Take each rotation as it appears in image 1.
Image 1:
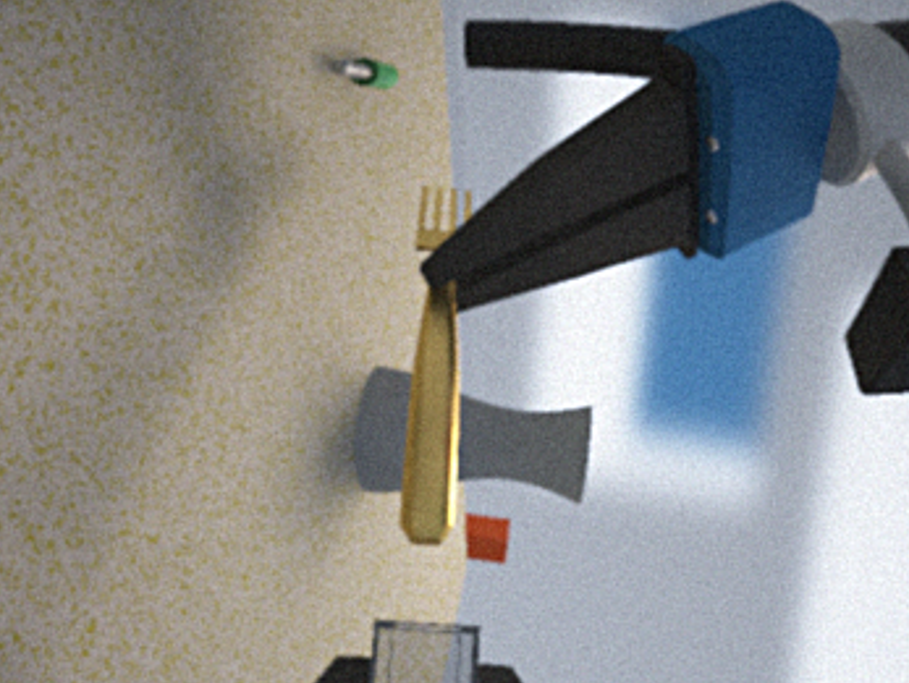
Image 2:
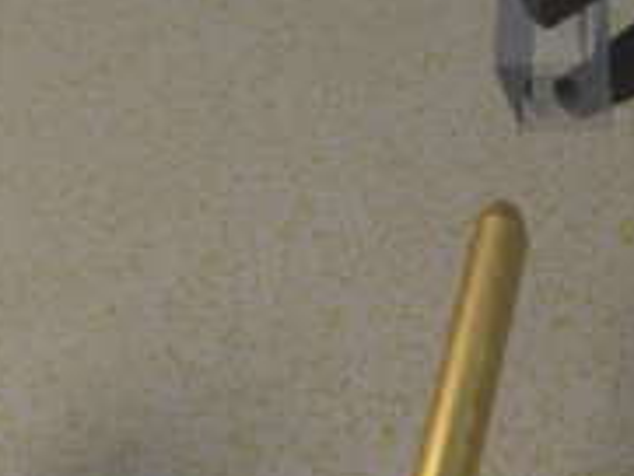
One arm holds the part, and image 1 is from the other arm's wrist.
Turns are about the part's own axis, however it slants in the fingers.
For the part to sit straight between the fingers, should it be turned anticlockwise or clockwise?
Anticlockwise
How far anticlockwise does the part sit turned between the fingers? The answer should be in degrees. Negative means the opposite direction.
-24
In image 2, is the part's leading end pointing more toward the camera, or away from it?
Away
